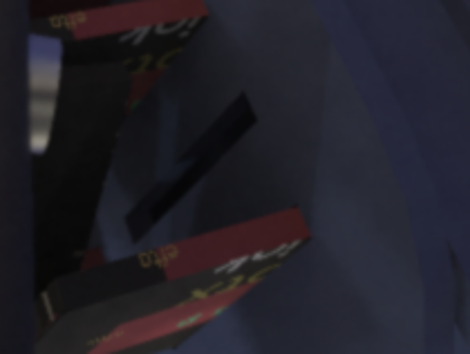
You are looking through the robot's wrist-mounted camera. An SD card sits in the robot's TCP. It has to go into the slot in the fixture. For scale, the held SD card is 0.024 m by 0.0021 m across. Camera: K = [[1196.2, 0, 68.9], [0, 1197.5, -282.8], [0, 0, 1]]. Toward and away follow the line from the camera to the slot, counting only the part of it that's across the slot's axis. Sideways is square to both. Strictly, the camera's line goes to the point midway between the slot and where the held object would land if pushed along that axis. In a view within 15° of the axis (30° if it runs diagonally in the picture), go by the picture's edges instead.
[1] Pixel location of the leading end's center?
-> (94, 197)
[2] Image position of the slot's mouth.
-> (184, 173)
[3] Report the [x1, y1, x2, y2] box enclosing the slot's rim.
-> [123, 89, 258, 245]
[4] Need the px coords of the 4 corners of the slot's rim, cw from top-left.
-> (243, 89), (258, 121), (134, 245), (123, 217)
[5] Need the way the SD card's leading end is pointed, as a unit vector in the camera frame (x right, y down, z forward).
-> [0.91, 0.05, 0.40]
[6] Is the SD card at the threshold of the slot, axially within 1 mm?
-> no
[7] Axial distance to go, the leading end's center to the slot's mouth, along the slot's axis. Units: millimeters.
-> 8.3 mm
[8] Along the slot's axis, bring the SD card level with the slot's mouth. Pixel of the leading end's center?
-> (184, 173)
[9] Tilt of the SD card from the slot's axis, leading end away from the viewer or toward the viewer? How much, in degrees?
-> toward, 2.0 deg
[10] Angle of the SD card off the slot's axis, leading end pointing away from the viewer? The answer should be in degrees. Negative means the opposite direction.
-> -2.0
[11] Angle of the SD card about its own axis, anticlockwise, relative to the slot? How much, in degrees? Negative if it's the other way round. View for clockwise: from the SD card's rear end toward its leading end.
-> 24.2
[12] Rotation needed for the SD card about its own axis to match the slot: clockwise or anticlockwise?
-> clockwise
